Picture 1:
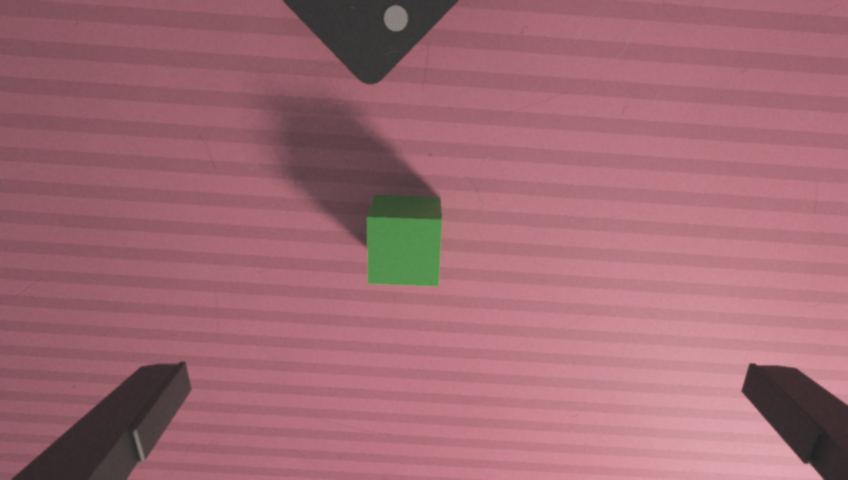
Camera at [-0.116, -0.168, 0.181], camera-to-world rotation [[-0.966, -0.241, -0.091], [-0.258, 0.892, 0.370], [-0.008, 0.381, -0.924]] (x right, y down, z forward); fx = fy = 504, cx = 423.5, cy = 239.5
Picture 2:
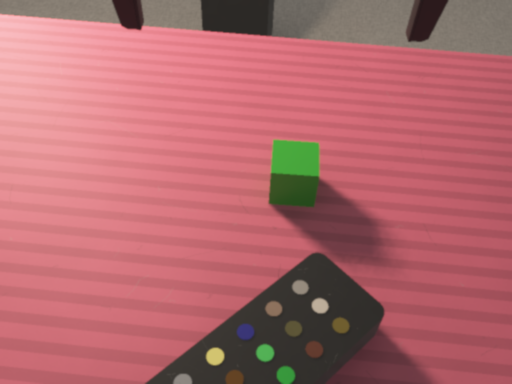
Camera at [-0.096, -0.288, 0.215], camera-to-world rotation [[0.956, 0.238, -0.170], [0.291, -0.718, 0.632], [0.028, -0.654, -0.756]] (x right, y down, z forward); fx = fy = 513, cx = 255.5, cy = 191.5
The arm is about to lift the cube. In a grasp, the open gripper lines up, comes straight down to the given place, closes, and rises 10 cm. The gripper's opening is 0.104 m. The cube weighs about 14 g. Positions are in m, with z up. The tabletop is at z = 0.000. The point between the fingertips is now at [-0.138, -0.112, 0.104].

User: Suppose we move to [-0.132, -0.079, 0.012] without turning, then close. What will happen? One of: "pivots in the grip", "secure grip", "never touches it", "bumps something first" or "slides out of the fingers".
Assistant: never touches it
